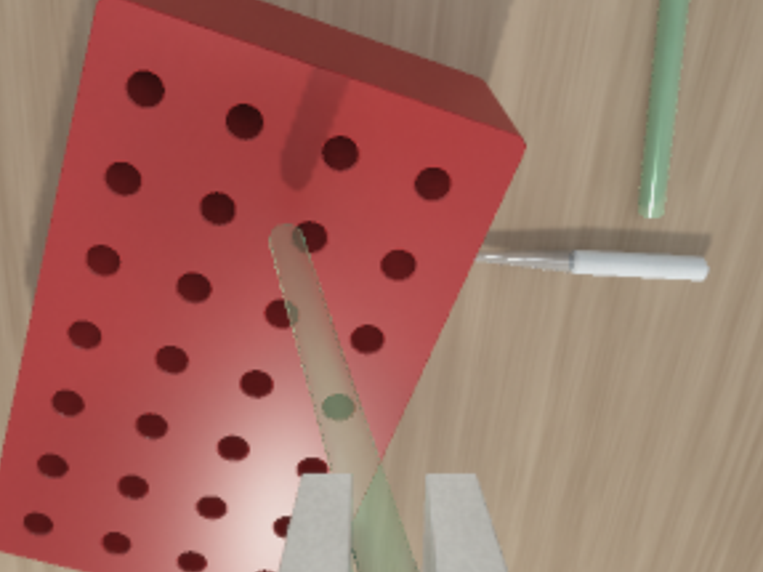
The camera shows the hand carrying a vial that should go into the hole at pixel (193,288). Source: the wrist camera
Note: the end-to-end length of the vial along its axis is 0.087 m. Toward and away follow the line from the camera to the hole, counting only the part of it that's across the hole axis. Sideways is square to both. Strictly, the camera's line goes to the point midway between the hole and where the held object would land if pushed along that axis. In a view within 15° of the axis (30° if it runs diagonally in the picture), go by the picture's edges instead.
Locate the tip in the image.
(285, 235)

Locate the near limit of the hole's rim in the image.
(198, 274)

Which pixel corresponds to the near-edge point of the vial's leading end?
(290, 223)

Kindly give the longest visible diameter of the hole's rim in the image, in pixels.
34 px

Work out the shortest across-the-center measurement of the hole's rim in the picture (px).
29 px

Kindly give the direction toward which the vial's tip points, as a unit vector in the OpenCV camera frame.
[-0.28, -0.50, 0.82]

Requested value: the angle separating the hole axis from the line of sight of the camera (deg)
34.2 deg

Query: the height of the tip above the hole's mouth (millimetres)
8.9 mm

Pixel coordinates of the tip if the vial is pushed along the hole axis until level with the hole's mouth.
(288, 219)

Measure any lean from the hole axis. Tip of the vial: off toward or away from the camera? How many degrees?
Toward, 4.1°

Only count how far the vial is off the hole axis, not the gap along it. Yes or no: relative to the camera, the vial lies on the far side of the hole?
No

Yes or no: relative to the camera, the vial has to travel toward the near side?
No

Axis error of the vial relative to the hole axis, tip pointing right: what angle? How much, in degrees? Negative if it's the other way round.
-18.8
